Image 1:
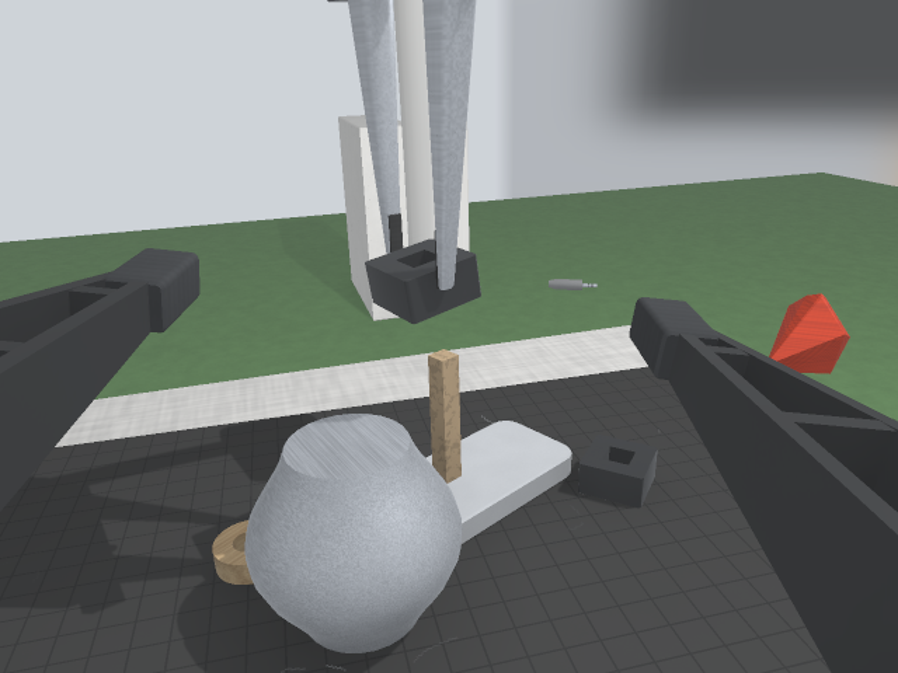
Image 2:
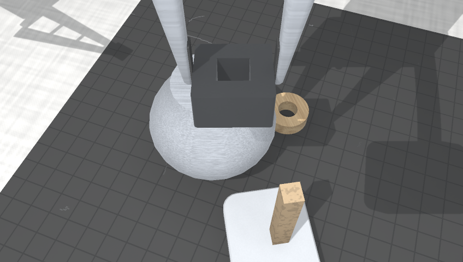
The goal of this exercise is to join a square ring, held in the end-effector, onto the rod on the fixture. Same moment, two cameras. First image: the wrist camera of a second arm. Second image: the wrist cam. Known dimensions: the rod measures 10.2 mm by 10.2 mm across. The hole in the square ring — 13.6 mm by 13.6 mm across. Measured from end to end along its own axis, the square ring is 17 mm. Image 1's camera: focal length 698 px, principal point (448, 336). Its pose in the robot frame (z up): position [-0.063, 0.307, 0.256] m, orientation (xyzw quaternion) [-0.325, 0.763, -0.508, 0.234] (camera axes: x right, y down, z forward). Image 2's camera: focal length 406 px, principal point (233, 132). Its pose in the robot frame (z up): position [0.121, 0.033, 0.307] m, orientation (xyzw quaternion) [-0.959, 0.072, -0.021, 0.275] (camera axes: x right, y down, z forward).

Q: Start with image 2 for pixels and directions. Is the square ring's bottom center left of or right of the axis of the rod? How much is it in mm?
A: Left, 32.0 mm

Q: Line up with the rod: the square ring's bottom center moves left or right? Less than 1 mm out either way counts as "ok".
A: Right

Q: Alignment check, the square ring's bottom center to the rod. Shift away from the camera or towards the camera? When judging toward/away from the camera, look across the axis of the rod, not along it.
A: Towards

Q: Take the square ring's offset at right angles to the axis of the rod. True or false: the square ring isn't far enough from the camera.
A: False

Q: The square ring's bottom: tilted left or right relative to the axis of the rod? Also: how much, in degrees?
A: Right, 1°

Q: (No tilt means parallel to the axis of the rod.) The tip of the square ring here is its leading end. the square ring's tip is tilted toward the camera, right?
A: yes

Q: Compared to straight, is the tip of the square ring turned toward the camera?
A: Yes

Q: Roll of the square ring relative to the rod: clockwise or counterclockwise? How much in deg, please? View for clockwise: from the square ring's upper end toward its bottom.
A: Clockwise, 9°

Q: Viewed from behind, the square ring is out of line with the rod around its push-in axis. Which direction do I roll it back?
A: Counterclockwise

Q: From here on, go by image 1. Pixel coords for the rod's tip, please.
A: (443, 355)

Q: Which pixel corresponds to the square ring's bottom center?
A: (426, 299)

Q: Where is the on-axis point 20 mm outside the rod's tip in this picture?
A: (441, 315)

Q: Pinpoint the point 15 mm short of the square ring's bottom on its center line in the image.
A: (420, 264)

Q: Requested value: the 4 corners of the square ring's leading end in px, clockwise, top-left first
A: (371, 302), (437, 277), (483, 296), (413, 325)

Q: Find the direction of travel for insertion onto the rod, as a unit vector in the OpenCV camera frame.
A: [0.03, 0.93, 0.38]

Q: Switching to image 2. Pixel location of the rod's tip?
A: (292, 192)

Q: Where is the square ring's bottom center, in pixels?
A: (233, 99)

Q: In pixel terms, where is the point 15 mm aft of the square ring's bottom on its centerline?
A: (233, 73)

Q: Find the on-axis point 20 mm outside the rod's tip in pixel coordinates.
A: (297, 174)

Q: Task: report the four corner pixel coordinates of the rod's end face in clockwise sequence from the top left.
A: (279, 184), (299, 181), (304, 200), (284, 203)

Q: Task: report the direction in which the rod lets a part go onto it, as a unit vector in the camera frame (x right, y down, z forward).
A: [0.00, 0.53, 0.85]

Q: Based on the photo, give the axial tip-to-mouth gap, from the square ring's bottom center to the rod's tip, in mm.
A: 40.8 mm

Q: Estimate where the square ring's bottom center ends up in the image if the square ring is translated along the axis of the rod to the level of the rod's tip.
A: (233, 146)

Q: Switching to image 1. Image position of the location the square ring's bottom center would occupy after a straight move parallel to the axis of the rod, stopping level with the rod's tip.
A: (430, 391)

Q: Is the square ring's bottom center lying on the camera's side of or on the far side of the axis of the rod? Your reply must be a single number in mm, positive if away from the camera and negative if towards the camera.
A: -37.7

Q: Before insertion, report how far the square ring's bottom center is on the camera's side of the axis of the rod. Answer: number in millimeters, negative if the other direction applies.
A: 37.7

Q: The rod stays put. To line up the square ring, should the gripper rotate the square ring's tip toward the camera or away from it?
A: Rotate the tip 4° toward the camera.
